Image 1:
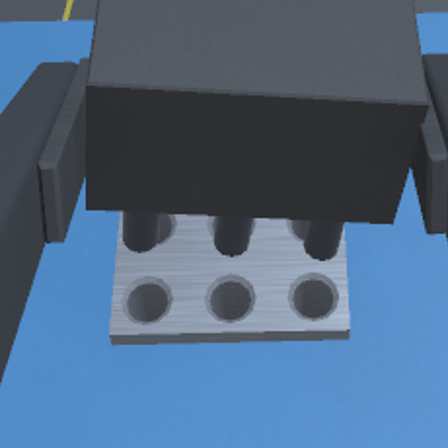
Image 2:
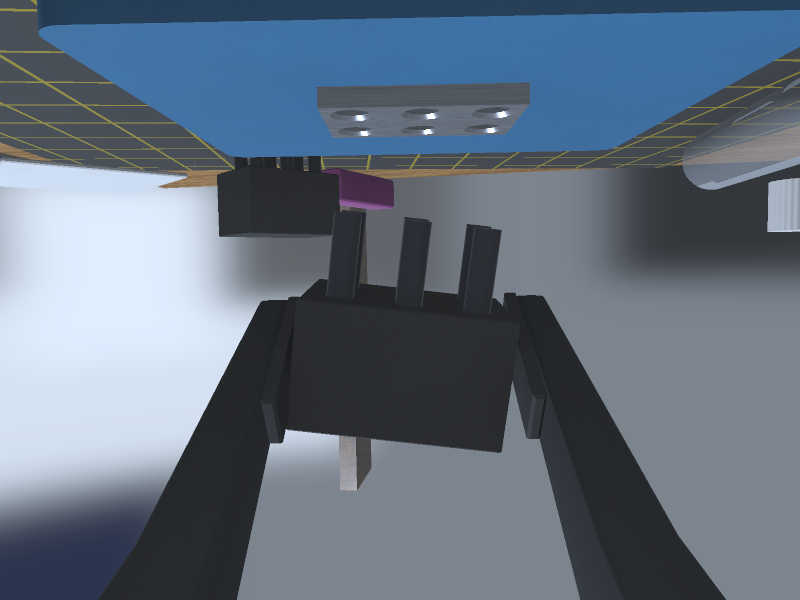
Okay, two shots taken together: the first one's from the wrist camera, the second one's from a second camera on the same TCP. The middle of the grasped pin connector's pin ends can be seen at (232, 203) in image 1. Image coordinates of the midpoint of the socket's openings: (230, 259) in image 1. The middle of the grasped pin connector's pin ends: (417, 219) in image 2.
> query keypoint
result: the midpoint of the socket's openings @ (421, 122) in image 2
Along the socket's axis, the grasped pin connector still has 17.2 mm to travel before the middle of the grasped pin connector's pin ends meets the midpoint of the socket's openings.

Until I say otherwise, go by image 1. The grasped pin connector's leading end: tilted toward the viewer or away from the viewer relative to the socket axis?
Toward

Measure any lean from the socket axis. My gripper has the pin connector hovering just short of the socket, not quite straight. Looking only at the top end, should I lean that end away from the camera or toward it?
Toward the camera.

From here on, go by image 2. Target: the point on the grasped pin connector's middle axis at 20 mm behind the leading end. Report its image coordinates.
(405, 327)

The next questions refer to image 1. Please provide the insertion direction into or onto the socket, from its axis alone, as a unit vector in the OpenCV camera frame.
[0.01, 0.67, 0.74]

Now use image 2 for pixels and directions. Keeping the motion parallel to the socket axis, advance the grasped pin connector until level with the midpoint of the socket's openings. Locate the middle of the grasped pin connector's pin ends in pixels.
(415, 122)

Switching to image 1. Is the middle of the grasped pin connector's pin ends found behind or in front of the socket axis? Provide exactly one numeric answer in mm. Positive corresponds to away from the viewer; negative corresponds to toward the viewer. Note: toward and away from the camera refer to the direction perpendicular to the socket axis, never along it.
0

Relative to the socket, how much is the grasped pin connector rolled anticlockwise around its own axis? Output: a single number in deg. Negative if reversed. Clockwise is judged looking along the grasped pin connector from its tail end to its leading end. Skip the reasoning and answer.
0

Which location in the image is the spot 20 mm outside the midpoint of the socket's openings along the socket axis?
(223, 191)

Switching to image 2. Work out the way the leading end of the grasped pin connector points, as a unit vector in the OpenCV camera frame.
[0.11, -0.98, -0.17]

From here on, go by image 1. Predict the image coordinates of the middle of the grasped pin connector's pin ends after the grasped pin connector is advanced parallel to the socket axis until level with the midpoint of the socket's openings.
(237, 261)

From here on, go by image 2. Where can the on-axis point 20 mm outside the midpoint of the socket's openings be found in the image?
(423, 234)

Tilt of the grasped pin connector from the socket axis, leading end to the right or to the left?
Right

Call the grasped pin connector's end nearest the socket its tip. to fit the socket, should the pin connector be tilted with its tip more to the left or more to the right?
left
